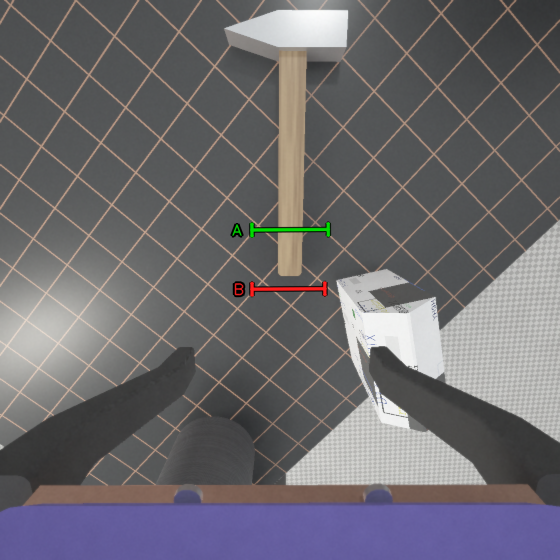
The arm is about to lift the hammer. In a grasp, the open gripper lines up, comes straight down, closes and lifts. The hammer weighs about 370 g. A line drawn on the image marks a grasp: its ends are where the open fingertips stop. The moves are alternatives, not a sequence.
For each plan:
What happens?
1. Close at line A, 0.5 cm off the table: It swings in the fingers, since they grip too far from its center of mass.
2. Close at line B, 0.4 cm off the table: A finger hits the carton on the way in.
